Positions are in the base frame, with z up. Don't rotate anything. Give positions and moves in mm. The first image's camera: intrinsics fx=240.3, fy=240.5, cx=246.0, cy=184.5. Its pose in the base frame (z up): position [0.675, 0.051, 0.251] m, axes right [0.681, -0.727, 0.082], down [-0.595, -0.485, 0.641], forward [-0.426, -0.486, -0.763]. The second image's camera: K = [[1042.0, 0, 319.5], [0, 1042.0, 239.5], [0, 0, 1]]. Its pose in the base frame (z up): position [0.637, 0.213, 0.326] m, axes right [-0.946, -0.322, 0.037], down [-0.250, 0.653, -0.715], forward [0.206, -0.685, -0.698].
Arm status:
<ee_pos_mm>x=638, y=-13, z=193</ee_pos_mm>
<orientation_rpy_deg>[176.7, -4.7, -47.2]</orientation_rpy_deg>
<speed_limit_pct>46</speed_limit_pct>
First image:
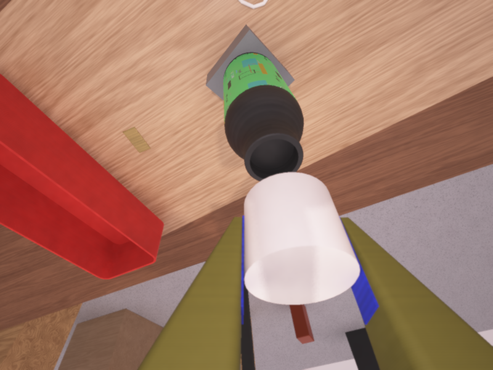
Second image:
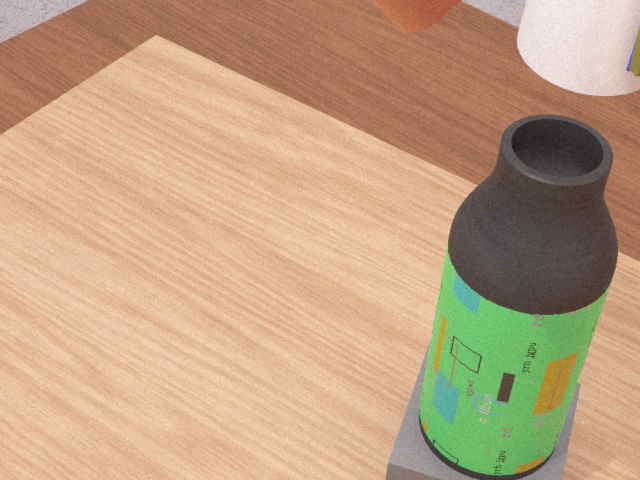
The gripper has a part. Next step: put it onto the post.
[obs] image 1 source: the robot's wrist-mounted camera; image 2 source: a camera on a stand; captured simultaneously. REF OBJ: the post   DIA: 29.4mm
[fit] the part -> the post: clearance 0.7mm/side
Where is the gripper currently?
x=638, y=-13, z=193
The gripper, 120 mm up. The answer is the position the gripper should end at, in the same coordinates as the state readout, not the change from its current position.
x=638, y=-13, z=313
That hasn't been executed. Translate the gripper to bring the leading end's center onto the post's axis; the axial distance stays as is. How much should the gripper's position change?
x=1, y=1, z=0
